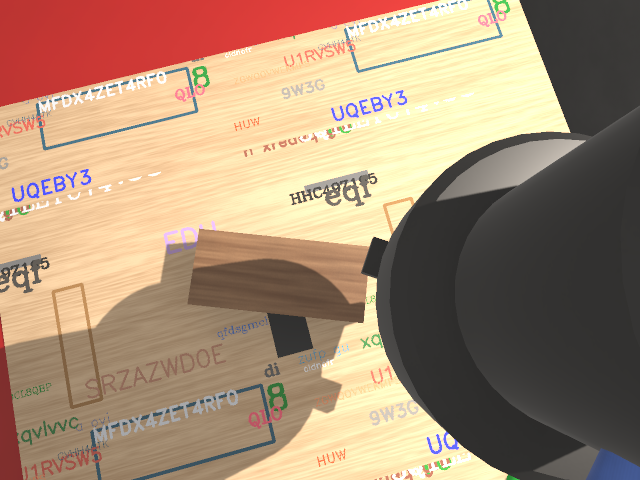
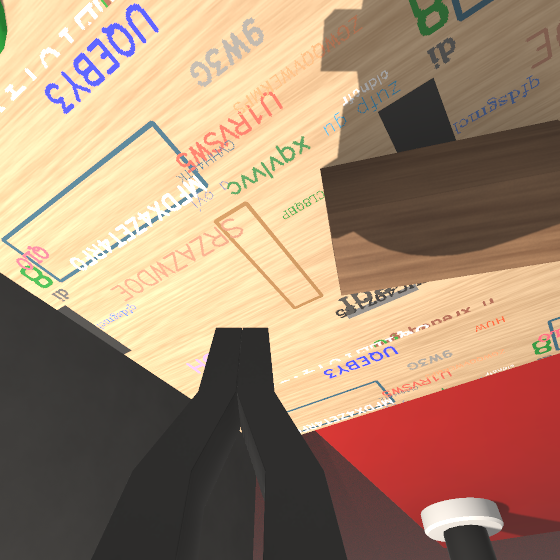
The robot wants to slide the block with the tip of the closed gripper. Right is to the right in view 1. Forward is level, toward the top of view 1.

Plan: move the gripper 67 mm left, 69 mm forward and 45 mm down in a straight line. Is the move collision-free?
Yes
